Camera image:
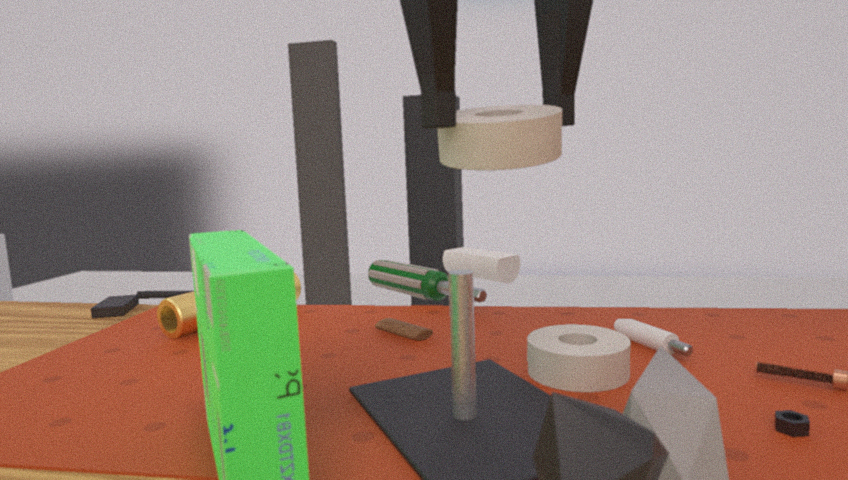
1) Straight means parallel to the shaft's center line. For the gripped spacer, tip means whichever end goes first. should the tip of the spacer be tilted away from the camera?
no

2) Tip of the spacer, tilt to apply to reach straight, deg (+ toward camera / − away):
11°

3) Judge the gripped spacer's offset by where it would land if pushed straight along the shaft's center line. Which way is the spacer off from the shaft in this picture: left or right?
right

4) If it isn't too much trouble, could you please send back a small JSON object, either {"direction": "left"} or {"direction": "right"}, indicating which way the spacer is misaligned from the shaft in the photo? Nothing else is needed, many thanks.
{"direction": "right"}

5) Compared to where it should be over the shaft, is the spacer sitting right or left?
right

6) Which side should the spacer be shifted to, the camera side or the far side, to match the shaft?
The camera side, 10.4 mm.
